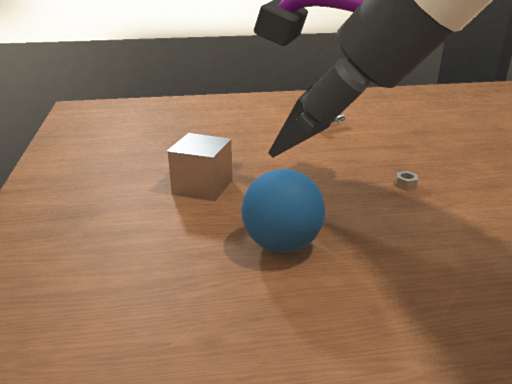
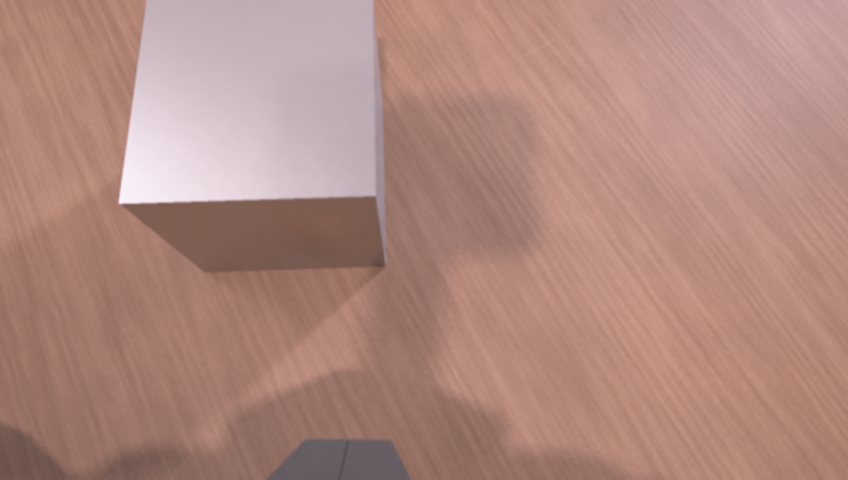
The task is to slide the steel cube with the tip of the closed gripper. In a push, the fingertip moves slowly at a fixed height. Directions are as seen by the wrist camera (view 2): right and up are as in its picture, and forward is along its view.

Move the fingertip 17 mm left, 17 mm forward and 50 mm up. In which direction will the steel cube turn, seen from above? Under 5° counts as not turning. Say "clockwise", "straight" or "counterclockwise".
straight
